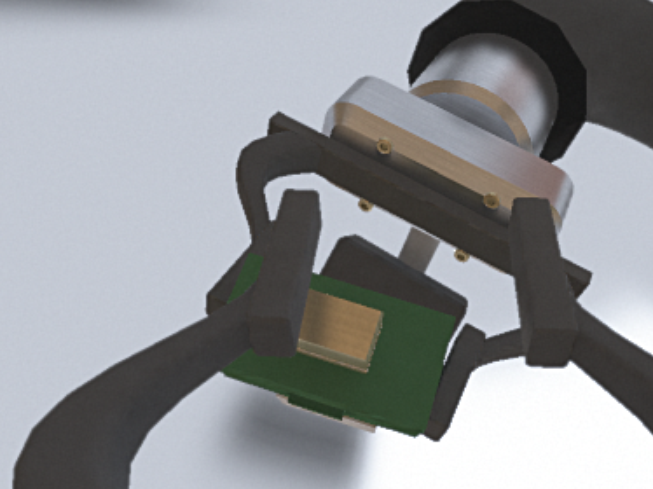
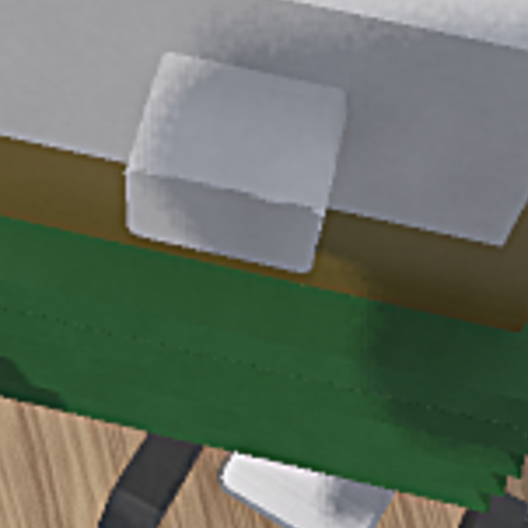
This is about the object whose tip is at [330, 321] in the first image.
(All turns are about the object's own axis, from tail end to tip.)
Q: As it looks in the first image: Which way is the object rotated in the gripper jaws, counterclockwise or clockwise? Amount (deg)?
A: 11 deg counterclockwise
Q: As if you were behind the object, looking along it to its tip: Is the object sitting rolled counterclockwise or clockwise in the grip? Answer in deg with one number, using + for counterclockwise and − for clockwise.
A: -11
